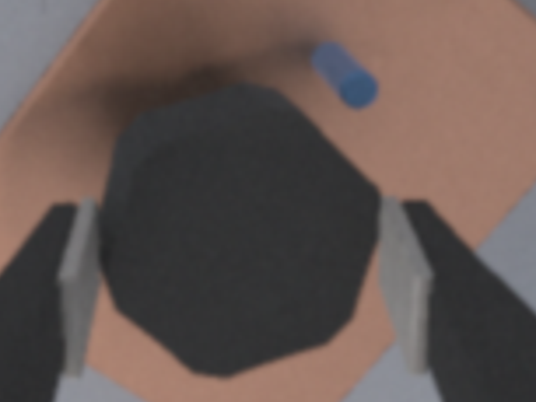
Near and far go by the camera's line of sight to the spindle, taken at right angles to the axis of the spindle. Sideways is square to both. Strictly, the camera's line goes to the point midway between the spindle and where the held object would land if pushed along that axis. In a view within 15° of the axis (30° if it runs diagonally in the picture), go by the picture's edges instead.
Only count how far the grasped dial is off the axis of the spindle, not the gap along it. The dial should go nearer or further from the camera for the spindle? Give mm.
Nearer, 3.7 mm.
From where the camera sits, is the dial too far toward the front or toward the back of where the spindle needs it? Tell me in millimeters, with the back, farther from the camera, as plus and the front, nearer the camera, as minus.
+3.7 mm
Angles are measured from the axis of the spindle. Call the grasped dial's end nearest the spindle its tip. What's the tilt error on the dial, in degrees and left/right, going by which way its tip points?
6° left
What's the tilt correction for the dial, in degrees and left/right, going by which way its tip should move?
6° right
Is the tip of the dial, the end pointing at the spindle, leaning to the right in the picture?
No
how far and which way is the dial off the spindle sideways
23.3 mm left
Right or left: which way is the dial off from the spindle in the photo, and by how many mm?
Left, 23.3 mm
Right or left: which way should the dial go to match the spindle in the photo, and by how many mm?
Right, 23.3 mm
